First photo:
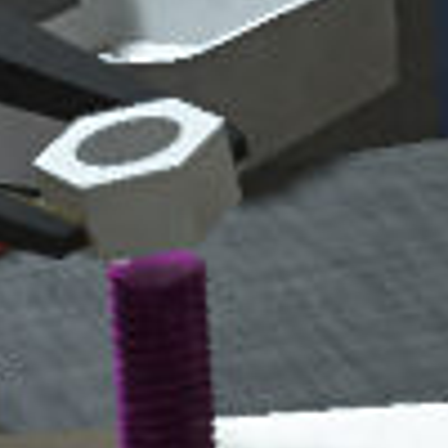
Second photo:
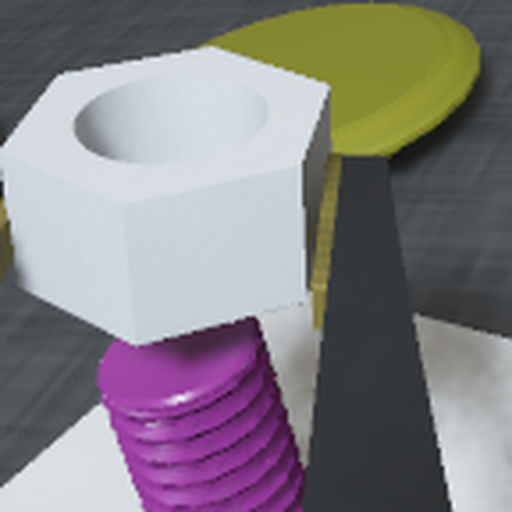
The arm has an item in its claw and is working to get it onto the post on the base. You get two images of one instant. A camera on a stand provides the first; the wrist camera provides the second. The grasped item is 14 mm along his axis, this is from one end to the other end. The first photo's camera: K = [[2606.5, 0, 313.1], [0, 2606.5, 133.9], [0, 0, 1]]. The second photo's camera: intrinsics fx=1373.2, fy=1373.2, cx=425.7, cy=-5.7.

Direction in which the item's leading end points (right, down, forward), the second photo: [0.00, 0.92, 0.38]
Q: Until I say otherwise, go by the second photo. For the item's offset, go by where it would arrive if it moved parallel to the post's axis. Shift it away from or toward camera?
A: Toward
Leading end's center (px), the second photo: [182, 249]
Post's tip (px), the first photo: [156, 265]
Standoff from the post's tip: 8.7 mm
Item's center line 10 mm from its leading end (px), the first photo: [133, 162]
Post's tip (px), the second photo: [177, 347]
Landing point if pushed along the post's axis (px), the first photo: [152, 273]
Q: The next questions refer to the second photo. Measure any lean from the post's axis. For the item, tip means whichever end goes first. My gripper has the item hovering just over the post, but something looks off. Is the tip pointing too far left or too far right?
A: Too far left.
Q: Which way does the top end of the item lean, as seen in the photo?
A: Right
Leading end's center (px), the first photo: [148, 219]
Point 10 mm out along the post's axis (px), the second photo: [146, 257]
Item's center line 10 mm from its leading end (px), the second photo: [174, 152]
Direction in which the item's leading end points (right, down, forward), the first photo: [0.20, 0.89, 0.41]
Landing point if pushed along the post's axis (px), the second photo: [208, 326]
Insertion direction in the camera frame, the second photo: [0.21, 0.90, 0.38]
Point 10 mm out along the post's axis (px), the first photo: [152, 204]
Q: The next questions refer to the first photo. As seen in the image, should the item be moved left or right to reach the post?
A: Right
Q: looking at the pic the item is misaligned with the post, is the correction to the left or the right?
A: to the right
